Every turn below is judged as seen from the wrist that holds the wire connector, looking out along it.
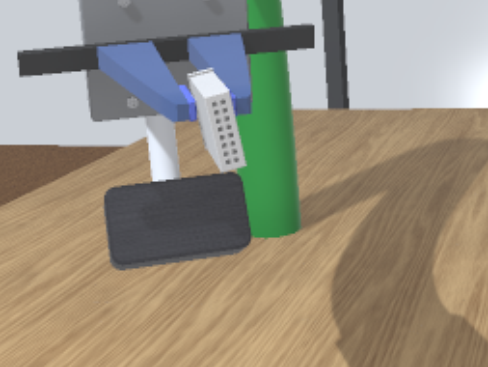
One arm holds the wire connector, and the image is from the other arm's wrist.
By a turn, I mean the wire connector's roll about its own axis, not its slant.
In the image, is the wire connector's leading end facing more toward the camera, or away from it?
toward

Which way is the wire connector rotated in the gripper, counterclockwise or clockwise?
clockwise
